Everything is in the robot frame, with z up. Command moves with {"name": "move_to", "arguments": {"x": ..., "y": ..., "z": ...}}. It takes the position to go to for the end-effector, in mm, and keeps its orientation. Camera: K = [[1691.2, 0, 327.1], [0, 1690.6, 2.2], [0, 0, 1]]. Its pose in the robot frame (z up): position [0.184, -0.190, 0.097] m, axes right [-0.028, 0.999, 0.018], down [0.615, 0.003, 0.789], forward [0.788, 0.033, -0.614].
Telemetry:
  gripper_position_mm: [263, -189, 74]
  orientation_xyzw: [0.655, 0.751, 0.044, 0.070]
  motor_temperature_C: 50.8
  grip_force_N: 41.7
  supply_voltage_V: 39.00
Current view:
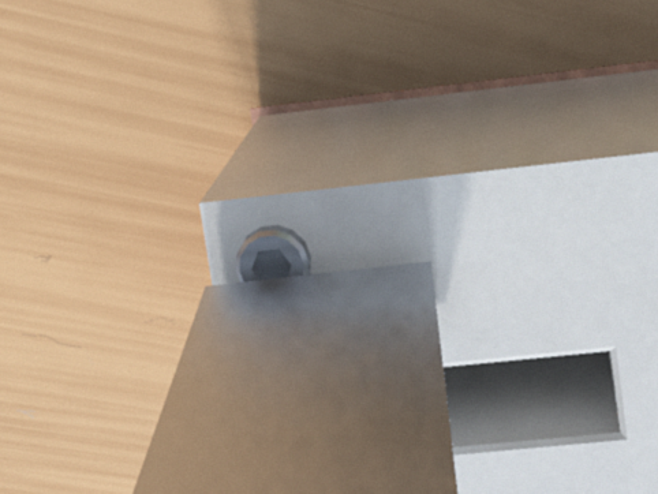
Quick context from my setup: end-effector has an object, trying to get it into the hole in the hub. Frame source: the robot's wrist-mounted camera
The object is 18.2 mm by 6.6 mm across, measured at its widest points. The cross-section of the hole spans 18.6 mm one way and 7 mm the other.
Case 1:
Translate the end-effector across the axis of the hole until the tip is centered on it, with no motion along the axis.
{"name": "move_to", "arguments": {"x": 267, "y": -175, "z": 81}}
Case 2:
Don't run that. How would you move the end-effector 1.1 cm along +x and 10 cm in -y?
{"name": "move_to", "arguments": {"x": 274, "y": -289, "z": 74}}
